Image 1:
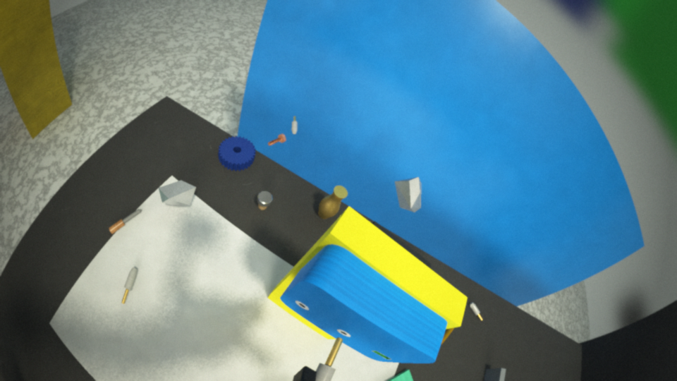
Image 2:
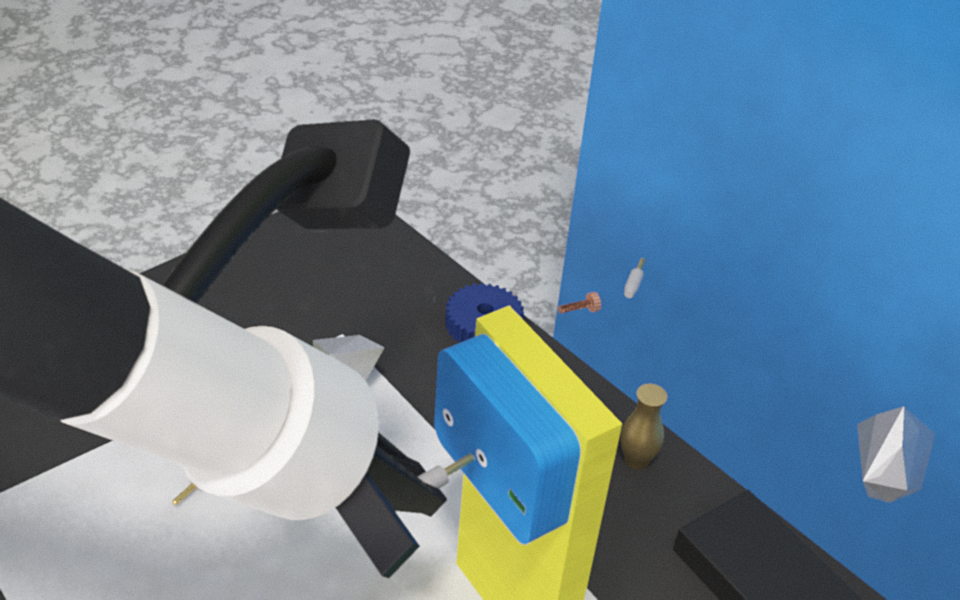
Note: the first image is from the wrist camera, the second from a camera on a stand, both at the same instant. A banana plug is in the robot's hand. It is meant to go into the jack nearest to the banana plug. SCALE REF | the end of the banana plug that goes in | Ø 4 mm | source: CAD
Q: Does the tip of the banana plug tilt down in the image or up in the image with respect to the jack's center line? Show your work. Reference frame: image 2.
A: Tip at [472, 456]
20 mm back along its center line: [438, 476]
If it were straight, that would be at [436, 473]
The difference has a component of 3.9 px down in the image
At about 2.18 px/mm, that's 3.9 / 2.18 = 1.8 mm
Its tail end leans asin(1.8 / 20) = 5° that way, so its tip points up in the image
Answer: up
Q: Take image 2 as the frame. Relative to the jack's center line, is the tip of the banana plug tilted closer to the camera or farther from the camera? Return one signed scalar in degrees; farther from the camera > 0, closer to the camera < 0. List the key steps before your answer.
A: If it were straight, the banana plug would be seen about 67° from end-on
It's seen about 64° from end-on
Its tail end leans 67 - 64 = 3° closer to the camera, so its tip points farther from the camera
Answer: +3
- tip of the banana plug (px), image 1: [340, 338]
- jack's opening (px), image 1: [343, 333]
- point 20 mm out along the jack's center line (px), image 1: [327, 361]
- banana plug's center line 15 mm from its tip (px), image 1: [329, 361]
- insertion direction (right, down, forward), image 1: [0.47, -0.60, 0.64]
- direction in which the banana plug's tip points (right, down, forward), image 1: [0.38, -0.67, 0.64]
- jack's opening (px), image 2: [481, 458]
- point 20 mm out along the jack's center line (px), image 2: [445, 474]
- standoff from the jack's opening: 4.4 mm
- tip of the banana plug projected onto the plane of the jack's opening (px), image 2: [480, 453]
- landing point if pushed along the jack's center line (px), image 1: [343, 331]
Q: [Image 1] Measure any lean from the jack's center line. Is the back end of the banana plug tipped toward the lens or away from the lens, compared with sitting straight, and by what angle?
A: Away from the lens, 2°
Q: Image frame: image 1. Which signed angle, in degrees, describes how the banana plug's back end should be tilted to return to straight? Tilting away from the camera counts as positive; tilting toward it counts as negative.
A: -2°
